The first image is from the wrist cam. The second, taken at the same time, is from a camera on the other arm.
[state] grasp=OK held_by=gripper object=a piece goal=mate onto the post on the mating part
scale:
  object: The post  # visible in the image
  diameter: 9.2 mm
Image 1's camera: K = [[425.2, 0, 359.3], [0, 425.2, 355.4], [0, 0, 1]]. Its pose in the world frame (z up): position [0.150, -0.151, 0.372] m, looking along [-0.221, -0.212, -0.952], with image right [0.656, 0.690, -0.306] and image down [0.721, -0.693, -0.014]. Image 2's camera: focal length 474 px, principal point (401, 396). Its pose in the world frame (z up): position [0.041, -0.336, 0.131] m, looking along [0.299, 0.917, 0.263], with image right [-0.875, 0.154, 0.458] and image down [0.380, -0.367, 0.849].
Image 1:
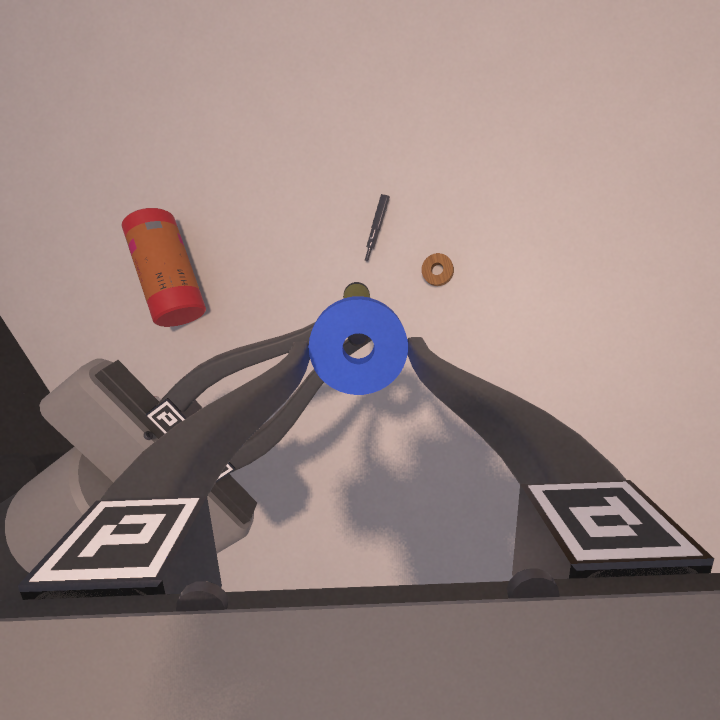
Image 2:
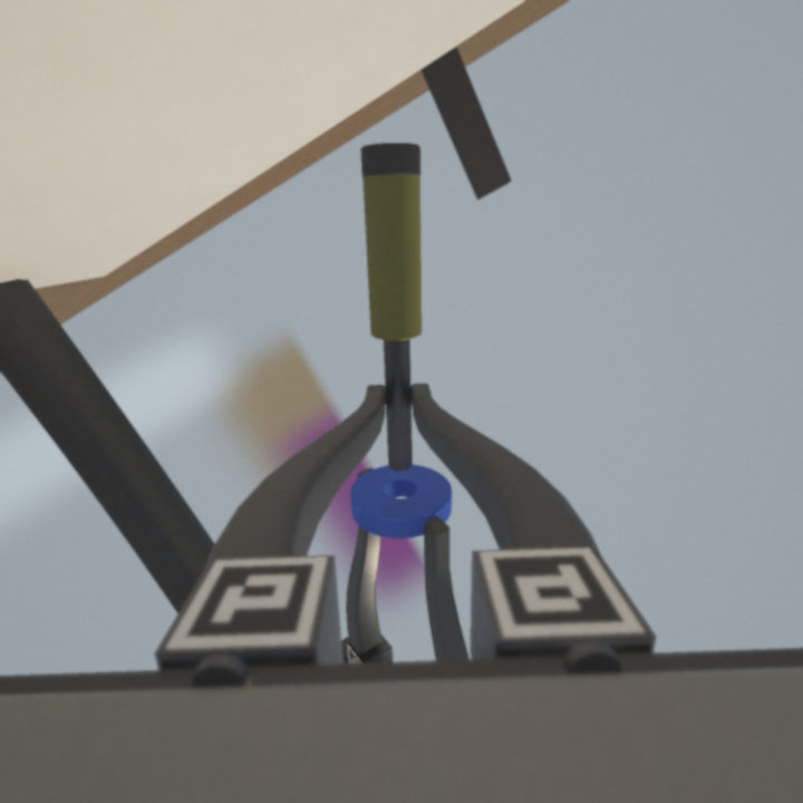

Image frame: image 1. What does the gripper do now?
It's lined up and straight, so push it straight on.
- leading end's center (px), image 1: (358, 343)
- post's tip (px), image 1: (358, 337)
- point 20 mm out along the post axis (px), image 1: (358, 350)
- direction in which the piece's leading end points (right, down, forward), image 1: [-0.01, -0.30, 0.95]
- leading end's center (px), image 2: (400, 488)
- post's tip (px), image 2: (400, 467)
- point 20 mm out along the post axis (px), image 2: (402, 512)
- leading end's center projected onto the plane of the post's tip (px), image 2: (400, 467)
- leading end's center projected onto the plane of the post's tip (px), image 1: (358, 337)

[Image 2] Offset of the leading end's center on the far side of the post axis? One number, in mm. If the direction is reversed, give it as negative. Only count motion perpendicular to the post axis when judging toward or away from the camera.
0
